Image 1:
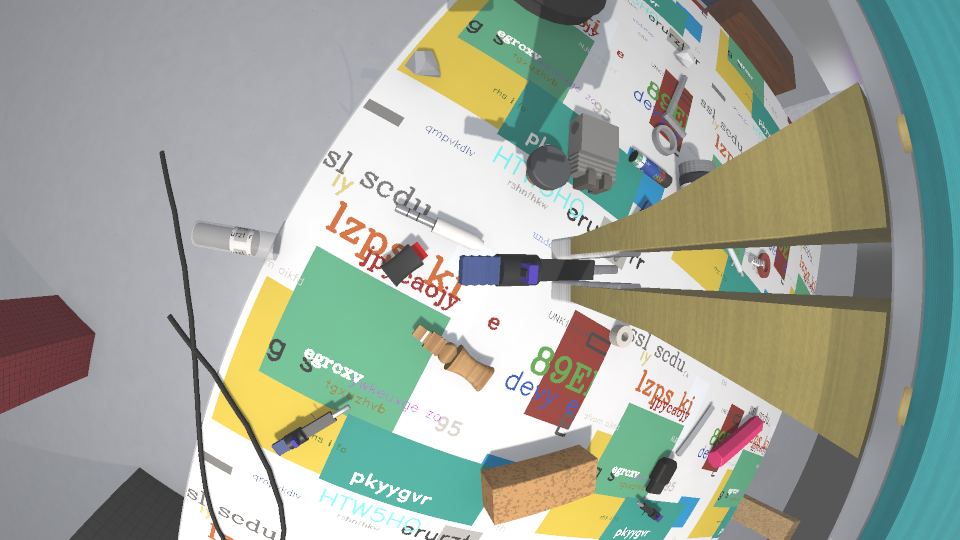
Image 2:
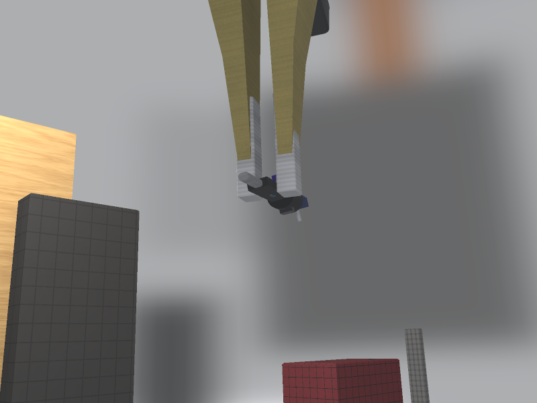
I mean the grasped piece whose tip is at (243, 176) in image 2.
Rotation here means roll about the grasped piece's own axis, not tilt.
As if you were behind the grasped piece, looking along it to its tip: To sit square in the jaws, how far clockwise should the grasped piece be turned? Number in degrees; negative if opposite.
-9
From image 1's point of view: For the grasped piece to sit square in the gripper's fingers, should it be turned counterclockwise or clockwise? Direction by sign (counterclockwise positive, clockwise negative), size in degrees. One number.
9
